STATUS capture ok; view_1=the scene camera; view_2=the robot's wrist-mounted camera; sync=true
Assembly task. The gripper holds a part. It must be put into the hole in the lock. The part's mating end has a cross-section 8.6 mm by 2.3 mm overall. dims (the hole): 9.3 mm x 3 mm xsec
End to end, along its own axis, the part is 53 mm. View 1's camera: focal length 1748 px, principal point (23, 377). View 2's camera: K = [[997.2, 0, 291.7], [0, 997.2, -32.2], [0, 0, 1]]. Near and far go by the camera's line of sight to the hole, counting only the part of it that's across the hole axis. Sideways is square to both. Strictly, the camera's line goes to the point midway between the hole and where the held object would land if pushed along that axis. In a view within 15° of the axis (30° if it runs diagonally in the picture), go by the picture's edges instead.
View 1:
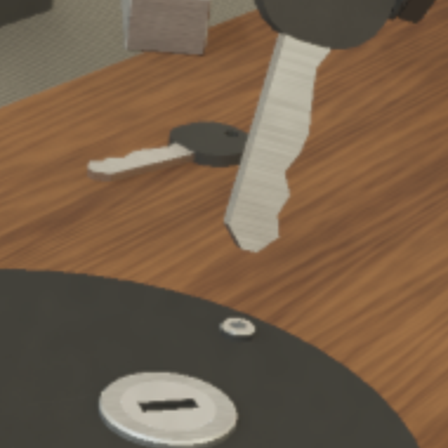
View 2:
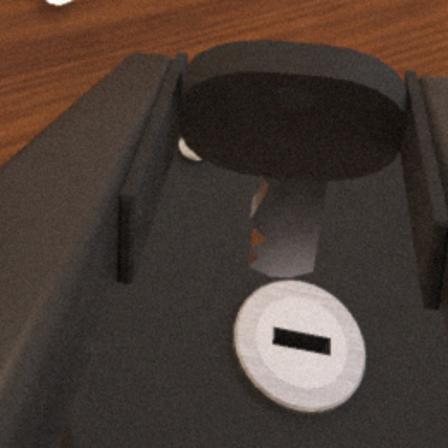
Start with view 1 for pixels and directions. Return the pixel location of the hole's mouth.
(168, 405)

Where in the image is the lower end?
(245, 248)

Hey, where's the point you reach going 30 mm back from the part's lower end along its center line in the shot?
(304, 52)

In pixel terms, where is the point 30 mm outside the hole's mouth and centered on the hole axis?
(192, 227)

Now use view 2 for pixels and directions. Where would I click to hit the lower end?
(279, 268)

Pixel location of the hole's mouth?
(301, 341)

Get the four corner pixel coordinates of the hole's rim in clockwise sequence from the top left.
(273, 326), (330, 338), (330, 356), (272, 344)

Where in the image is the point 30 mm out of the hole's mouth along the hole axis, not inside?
(372, 231)

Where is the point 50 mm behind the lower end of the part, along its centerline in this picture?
(295, 75)

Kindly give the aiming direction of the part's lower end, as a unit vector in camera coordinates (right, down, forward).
[-0.04, 0.60, 0.80]

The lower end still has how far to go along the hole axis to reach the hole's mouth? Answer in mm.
24 mm

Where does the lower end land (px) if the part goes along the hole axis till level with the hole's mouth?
(230, 355)

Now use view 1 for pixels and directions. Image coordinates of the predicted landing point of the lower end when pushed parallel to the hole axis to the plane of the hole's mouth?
(225, 386)

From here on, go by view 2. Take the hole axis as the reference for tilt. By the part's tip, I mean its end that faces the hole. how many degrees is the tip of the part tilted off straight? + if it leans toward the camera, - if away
-18.9°

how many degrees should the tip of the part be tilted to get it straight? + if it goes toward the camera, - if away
+18.9°

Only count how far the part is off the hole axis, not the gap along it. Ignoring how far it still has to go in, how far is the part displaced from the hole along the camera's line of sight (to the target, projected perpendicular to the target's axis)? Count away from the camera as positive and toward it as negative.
-9 mm

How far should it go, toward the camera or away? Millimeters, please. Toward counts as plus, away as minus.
-9 mm

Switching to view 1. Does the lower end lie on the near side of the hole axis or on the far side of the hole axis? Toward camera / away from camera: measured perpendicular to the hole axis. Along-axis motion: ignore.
Far side

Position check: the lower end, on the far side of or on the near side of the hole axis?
Far side
